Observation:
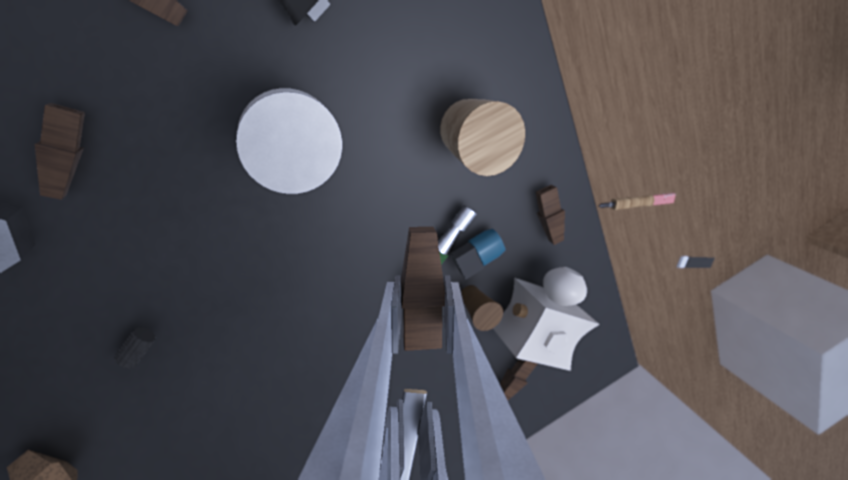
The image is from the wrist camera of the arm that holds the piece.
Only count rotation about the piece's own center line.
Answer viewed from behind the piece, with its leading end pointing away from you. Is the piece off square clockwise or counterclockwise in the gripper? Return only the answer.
counterclockwise

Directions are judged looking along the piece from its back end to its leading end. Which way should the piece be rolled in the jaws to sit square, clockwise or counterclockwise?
clockwise

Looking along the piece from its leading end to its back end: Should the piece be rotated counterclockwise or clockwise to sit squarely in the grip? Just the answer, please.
counterclockwise

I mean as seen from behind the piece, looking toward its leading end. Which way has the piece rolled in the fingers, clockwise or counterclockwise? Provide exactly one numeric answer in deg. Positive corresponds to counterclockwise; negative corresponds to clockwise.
7.2
